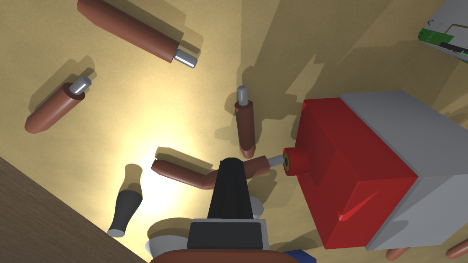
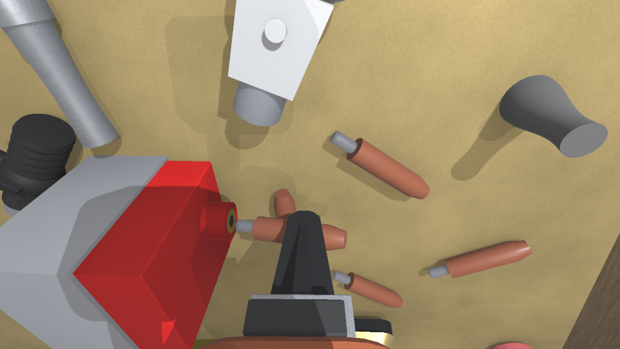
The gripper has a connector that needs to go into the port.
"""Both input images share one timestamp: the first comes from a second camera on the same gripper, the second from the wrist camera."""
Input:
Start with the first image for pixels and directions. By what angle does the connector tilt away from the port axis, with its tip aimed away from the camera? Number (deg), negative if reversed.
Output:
4.4

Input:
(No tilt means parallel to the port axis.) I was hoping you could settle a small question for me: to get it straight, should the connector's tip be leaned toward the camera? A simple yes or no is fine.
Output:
Yes

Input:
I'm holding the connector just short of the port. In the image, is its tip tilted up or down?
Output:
Up

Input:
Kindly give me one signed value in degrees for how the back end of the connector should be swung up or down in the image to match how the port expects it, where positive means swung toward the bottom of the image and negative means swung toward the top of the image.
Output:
-12.9°

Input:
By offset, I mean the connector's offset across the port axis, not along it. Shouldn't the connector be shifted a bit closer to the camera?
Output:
No

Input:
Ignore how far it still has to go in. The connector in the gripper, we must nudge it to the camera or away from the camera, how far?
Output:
Away from the camera, 1.9 mm.
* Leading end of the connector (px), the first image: (283, 158)
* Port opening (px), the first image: (286, 161)
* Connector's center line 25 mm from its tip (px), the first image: (245, 170)
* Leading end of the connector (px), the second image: (237, 224)
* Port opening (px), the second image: (231, 220)
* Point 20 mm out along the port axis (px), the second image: (273, 222)
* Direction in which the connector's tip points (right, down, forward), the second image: [-0.95, -0.07, 0.31]
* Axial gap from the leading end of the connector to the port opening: 2.2 mm
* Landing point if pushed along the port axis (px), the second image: (232, 224)
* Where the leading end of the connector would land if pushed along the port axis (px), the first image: (286, 158)

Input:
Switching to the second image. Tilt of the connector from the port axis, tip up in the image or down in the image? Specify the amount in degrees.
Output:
5.0° up

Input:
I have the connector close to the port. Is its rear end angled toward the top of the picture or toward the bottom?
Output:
Bottom

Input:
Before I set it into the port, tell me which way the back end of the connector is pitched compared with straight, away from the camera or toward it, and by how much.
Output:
Toward the camera by 12.7°

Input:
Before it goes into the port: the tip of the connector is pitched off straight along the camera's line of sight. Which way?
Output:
Away from the lens

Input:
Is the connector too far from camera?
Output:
Yes
